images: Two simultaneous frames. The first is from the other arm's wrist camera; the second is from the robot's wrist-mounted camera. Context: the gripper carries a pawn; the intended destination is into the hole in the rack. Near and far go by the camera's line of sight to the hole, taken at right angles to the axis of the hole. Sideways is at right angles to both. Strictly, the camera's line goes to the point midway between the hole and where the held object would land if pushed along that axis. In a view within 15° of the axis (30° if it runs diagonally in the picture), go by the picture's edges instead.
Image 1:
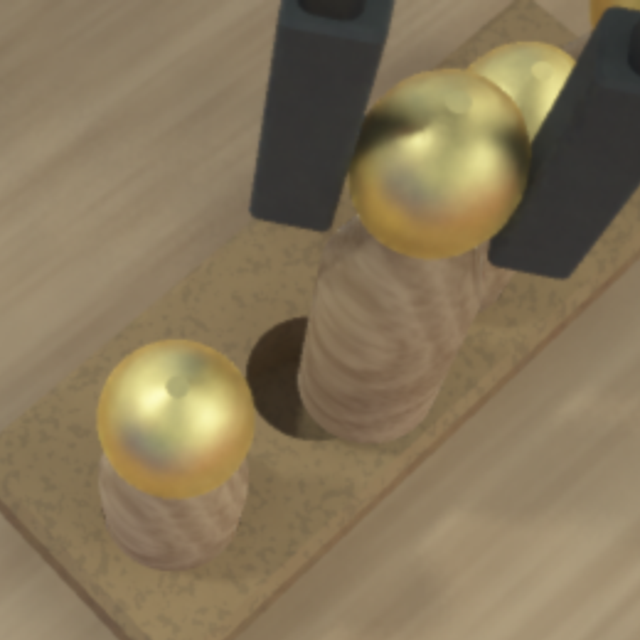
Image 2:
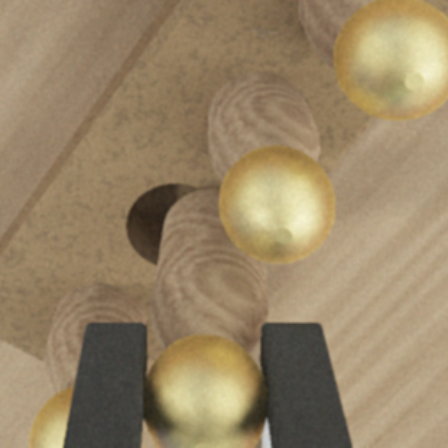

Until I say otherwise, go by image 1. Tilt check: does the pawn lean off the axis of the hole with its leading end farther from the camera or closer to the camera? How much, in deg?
2° closer
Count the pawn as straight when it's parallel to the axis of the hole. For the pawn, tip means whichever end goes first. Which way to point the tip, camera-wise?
Away from the camera.
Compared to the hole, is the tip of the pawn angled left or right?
Right.
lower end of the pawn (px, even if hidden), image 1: [366, 382]
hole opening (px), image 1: [313, 377]
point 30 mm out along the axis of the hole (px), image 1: [352, 267]
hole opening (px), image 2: [175, 227]
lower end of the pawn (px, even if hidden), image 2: [212, 232]
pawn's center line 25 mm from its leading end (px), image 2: [209, 309]
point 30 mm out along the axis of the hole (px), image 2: [172, 327]
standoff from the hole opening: 1.8 mm
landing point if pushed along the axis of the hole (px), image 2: [212, 227]
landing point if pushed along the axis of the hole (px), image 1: [363, 388]
